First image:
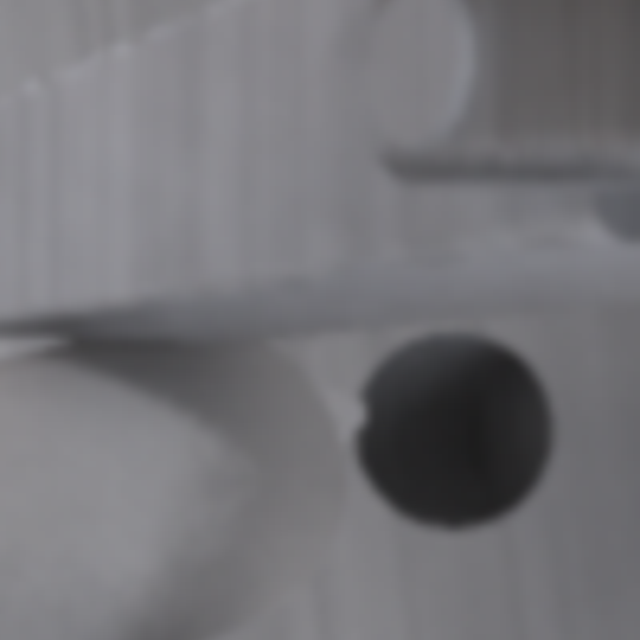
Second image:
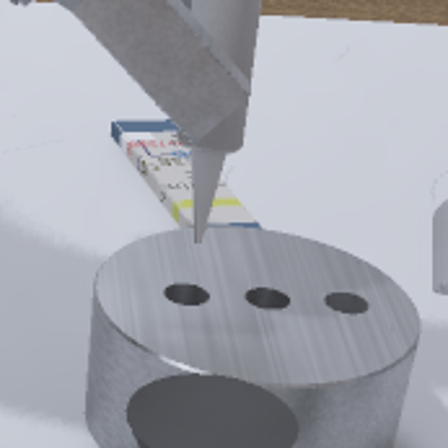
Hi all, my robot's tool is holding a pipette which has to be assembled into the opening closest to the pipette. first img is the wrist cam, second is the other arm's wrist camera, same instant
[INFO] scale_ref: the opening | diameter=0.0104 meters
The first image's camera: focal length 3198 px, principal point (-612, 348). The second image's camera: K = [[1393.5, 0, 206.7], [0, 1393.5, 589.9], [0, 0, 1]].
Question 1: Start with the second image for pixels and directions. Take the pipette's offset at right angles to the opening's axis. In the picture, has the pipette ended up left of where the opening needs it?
No
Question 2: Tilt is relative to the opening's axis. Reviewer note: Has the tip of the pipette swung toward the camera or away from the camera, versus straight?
The tip has swung 9° toward the camera.
